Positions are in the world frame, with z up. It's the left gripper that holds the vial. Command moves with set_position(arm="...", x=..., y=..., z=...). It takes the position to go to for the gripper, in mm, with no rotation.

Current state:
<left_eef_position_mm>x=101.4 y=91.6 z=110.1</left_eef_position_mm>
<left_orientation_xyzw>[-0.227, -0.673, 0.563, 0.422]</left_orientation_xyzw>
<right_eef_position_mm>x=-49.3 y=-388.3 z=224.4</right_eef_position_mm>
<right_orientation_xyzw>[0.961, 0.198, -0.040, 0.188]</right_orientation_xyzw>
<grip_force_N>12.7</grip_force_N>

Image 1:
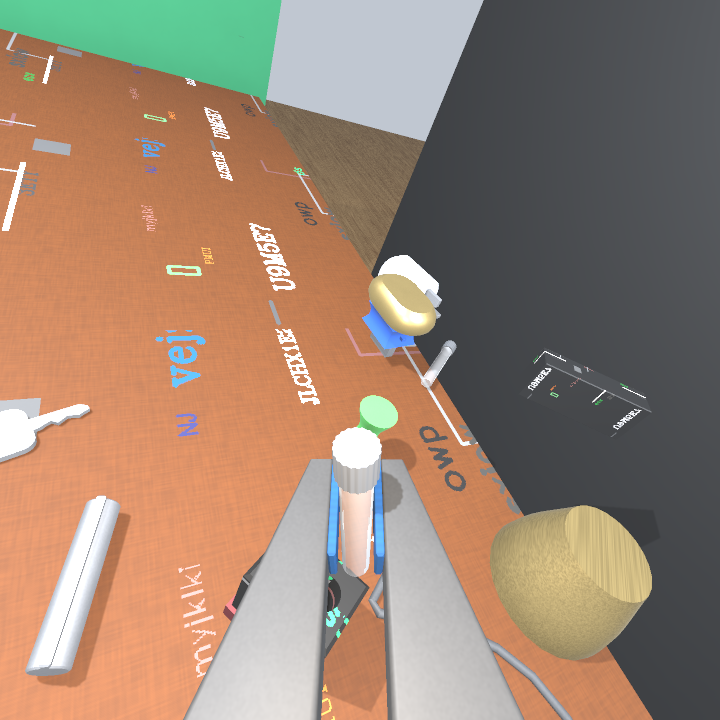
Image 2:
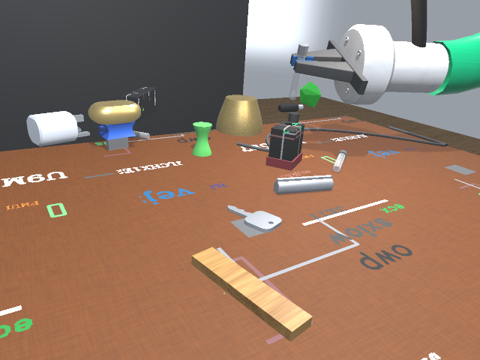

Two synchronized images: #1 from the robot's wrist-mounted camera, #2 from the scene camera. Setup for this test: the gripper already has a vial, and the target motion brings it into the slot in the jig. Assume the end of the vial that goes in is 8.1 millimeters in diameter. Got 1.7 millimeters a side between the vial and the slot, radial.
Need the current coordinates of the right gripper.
x=-49.3 y=-388.3 z=224.4
